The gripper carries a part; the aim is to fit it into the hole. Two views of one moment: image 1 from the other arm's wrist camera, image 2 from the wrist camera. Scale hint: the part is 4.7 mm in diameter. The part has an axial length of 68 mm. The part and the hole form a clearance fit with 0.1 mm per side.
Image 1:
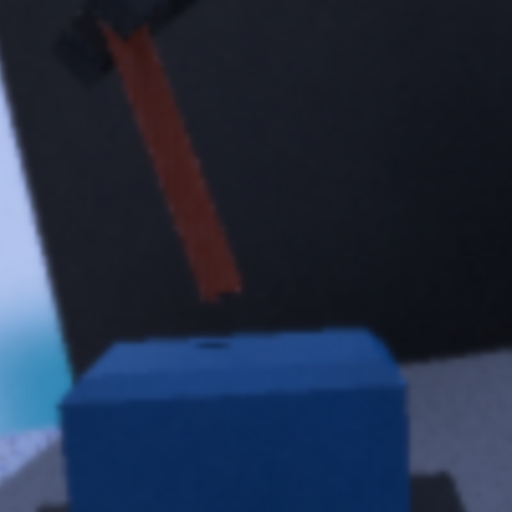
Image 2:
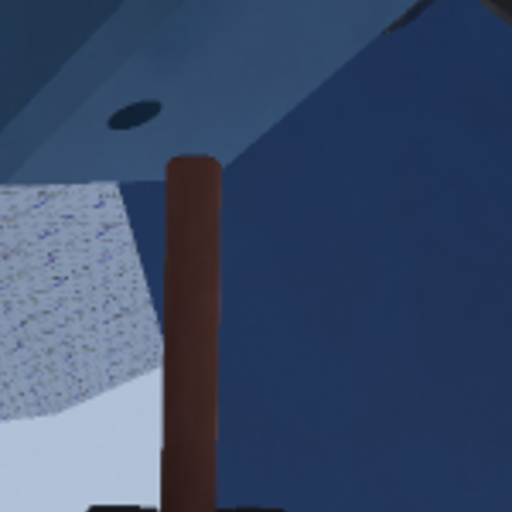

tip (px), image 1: [224, 296]
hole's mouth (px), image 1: [210, 345]
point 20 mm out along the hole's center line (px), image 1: [197, 169]
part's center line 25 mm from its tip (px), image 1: [147, 88]
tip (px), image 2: [194, 161]
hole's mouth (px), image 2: [134, 115]
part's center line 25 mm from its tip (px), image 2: [189, 453]
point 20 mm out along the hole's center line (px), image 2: [212, 325]
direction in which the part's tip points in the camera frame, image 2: [0.02, -0.99, 0.10]
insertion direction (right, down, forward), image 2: [-0.32, -0.92, 0.22]
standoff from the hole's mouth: 6 mm
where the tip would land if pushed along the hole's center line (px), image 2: [171, 101]
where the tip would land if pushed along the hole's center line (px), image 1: [228, 347]
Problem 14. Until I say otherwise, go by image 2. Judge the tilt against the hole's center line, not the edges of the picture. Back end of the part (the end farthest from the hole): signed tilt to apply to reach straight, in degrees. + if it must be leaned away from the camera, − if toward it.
-4°
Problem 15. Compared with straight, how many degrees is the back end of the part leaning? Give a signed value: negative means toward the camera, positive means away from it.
+4°
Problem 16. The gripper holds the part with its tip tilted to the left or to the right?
The tip is tilted to the right.
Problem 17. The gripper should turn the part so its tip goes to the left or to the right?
So the tip goes to the left.
